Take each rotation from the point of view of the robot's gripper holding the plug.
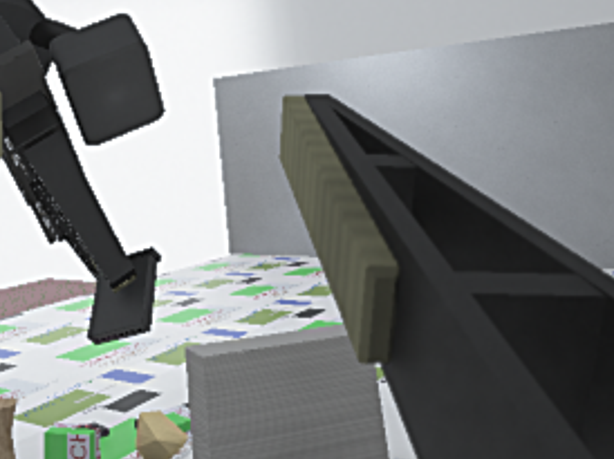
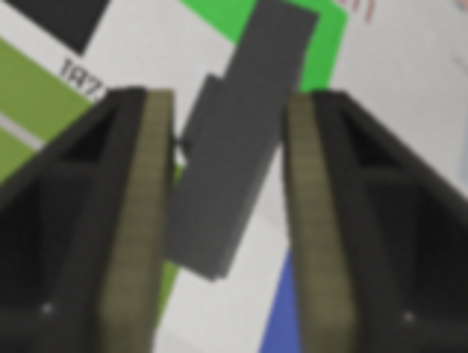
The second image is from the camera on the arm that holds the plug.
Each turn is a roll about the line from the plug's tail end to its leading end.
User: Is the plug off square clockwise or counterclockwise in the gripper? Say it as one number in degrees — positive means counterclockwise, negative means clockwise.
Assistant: -23
